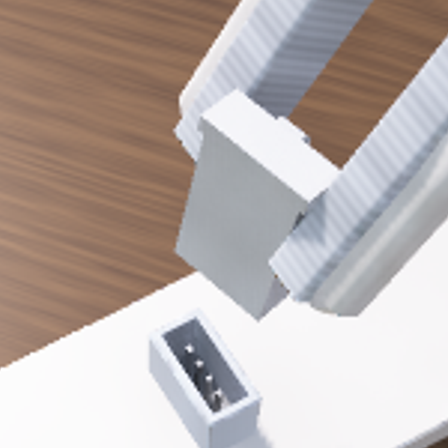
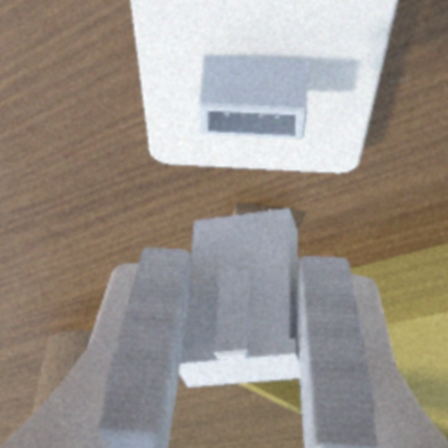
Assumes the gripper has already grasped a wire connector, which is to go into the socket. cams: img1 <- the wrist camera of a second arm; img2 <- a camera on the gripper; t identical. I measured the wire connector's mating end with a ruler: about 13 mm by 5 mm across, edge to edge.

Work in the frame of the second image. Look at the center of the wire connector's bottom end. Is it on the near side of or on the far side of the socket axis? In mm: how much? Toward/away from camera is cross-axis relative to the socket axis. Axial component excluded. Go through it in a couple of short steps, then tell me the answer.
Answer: The second image: tip at (246, 224), socket at (251, 123)
The first image: tip at (229, 276), socket at (204, 364)
Let g be the gap along the axis, d the offset away from the second image's camera, and s the offset to the right in the second image
s ≈ -0.1 mm
In the second image it looks 13.6 mm out along the axis: 0.81 g + 0.58 d = 13.6
In the first image it looks 10.3 mm out along the axis: 0.49 g - 0.5 d - 0.72 s = 10.3
Solving: g = 18.5 mm, d = -2.4 mm
Final answer: 2.4 mm to the near side

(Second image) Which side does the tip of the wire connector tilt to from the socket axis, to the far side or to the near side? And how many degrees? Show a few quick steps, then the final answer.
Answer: If it were straight, the wire connector would be seen about 61° from end-on
It's seen about 52° from end-on
Its back end leans 61 - 52 = 9° to the near side, so its tip points to the far side
Final answer: 9° to the far side

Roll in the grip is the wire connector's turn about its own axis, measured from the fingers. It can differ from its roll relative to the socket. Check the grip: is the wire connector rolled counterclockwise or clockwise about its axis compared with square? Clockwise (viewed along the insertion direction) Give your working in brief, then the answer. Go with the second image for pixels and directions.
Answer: Across its tip, its midline runs from (200, 230) to (293, 218)
Square in the fingers, that would run from (197, 222) to (294, 227)
So it's rolled about 16° counterclockwise
Final answer: Counterclockwise

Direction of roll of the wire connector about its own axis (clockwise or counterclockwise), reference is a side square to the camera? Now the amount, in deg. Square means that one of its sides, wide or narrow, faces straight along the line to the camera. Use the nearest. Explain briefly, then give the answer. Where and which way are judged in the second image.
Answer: Across its tip, its midline runs from (200, 230) to (293, 218)
Square to the camera, that would run from (197, 222) to (294, 227)
So it's rolled about 16° counterclockwise
Final answer: 16° counterclockwise

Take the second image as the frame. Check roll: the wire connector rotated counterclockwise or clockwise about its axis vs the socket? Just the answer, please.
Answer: Counterclockwise

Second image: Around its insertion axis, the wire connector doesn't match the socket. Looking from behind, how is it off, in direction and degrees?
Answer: Counter-clockwise by 16°
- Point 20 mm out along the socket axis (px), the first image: (212, 278)
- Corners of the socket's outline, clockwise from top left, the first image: (160, 334), (196, 316), (249, 395), (213, 414)
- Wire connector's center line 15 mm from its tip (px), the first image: (257, 188)
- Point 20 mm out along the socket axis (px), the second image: (245, 243)
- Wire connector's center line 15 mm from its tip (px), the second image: (241, 322)
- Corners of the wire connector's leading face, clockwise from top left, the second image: (194, 219), (289, 206), (297, 229), (205, 241)
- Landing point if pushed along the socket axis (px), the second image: (251, 113)
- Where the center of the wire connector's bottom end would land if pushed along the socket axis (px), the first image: (220, 356)

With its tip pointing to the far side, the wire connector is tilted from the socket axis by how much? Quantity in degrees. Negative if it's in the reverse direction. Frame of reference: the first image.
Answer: -5

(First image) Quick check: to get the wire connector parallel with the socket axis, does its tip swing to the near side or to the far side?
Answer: Far side
